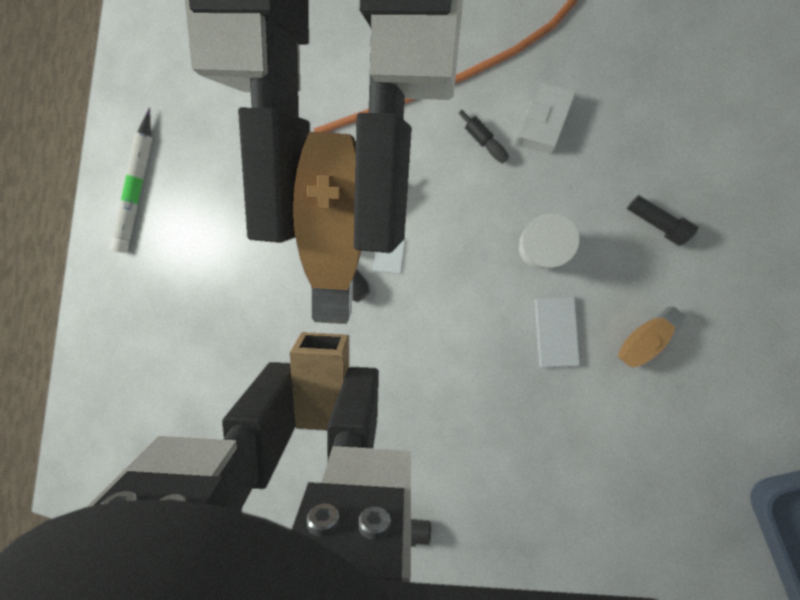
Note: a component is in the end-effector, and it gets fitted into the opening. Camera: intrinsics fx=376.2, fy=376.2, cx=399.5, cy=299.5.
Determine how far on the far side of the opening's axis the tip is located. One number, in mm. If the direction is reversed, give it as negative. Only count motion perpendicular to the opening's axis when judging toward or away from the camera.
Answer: 1.1
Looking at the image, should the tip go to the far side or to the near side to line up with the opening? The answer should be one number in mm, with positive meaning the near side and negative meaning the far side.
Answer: 1.1
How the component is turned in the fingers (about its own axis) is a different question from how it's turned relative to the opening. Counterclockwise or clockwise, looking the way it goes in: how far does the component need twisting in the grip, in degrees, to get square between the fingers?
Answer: clockwise, 9 degrees
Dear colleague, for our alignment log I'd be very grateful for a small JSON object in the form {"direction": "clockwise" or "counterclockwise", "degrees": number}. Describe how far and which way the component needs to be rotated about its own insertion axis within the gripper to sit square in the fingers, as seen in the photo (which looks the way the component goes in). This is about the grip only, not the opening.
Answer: {"direction": "clockwise", "degrees": 9}
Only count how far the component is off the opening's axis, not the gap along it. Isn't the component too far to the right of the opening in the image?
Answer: Yes
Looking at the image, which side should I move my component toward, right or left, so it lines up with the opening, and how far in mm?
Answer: Left, 3.5 mm
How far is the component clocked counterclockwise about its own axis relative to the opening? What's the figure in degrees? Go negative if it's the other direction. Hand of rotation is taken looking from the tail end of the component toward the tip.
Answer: 1
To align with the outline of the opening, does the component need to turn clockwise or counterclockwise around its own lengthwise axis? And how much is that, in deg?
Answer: clockwise, 1 degree
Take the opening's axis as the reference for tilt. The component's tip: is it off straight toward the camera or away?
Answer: Toward, by 5°.
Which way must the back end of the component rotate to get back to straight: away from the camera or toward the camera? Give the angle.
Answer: Toward the camera, 5°
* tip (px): [332, 319]
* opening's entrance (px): [320, 342]
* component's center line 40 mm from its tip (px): [333, 166]
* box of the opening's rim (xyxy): [298, 334, 341, 349]
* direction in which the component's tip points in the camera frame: [-0.06, 0.94, 0.32]
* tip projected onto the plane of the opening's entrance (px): [333, 339]
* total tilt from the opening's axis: 5 degrees
